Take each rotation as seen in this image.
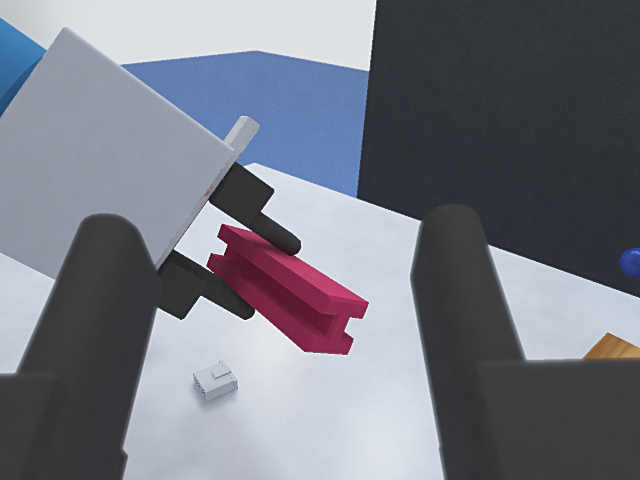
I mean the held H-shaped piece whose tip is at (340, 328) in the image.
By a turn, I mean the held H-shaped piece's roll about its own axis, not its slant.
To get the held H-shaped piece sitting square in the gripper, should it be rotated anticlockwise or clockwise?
Clockwise
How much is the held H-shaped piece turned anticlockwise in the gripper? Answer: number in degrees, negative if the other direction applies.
14
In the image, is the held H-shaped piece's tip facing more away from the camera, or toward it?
Toward
